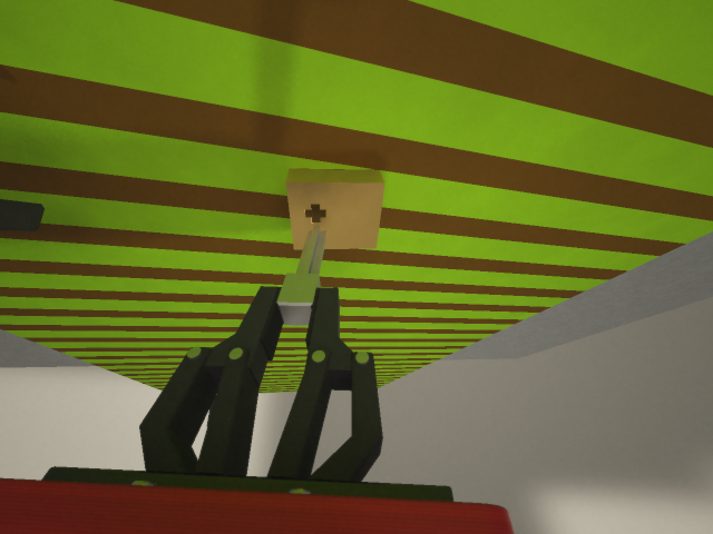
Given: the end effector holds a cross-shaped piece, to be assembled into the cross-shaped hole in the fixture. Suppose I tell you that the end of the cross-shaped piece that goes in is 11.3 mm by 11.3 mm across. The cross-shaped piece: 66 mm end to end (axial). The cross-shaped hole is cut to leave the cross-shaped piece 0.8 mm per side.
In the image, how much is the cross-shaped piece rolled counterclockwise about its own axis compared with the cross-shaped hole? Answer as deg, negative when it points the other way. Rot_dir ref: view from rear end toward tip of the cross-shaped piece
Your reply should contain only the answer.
+4
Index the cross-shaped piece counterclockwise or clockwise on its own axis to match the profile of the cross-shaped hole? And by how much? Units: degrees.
clockwise, 4°
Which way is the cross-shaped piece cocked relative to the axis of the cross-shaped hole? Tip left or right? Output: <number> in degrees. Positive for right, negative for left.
+7
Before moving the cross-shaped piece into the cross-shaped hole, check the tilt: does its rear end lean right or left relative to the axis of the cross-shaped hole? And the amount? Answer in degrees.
left, 7°
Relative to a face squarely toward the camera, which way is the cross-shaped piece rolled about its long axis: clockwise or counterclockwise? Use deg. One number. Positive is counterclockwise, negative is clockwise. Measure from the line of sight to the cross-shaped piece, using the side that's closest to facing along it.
+17
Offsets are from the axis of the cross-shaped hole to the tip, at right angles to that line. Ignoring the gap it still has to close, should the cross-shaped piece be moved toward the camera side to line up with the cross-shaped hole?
Yes
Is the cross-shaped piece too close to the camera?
No.
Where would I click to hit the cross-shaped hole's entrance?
(315, 213)
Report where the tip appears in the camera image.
(317, 232)
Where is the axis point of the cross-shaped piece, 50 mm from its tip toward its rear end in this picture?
(303, 289)
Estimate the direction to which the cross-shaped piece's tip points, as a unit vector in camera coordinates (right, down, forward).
[0.04, -0.66, 0.75]
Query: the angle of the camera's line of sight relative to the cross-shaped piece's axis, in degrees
35°
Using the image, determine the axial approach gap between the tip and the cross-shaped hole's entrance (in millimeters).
9 mm
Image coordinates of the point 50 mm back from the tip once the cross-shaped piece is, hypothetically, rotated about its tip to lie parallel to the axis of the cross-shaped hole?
(316, 289)
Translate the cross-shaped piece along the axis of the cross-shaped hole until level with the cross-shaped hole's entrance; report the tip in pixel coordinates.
(318, 225)
